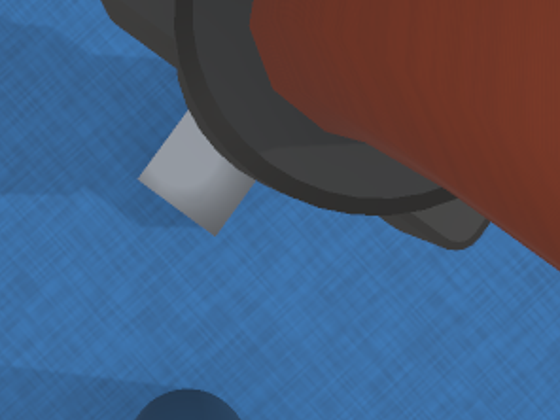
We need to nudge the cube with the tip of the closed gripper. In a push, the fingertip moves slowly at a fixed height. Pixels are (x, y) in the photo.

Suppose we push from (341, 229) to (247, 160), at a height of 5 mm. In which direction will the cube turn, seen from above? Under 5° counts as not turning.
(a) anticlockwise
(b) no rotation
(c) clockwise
a
